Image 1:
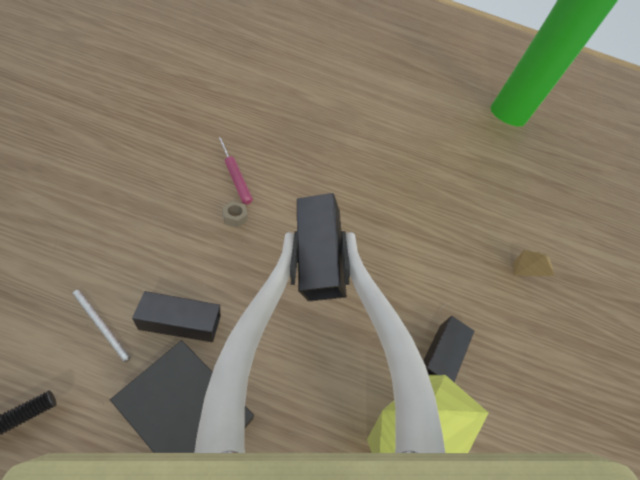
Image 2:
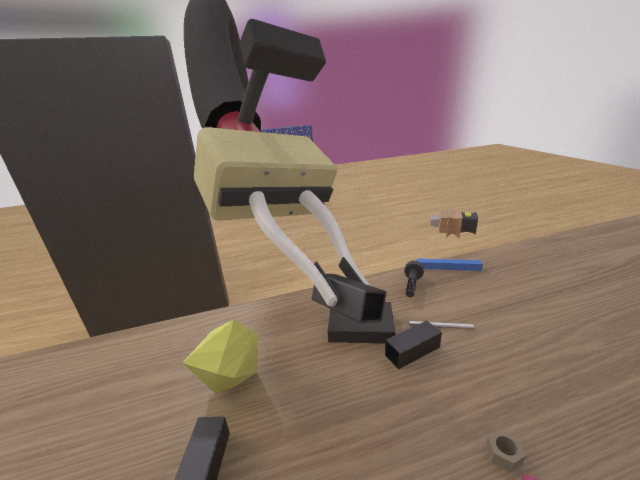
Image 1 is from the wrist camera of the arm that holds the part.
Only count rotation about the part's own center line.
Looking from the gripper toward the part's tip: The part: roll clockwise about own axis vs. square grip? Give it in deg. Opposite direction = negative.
-12.5
